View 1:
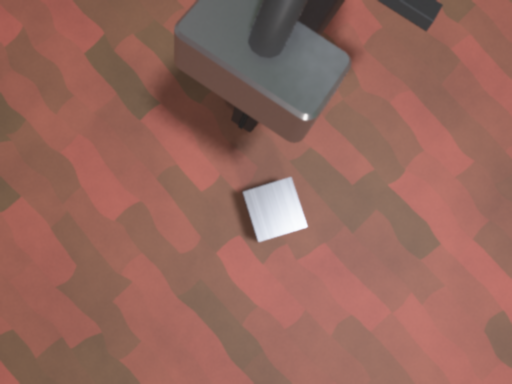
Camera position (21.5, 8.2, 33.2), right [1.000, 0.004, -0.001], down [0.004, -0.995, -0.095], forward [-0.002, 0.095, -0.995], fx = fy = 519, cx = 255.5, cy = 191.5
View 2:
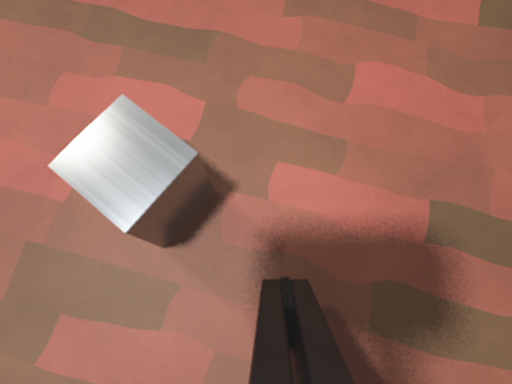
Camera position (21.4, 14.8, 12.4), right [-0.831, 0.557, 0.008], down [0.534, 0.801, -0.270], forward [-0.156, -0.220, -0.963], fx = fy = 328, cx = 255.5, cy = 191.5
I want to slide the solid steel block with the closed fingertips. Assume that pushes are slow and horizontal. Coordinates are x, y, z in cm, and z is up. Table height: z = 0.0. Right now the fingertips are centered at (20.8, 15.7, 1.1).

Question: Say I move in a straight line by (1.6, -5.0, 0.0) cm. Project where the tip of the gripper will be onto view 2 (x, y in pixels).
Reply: (166, 198)

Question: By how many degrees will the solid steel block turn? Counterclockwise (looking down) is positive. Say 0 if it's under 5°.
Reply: 0

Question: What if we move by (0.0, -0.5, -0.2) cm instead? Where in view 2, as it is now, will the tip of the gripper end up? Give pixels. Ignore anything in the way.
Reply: (274, 282)
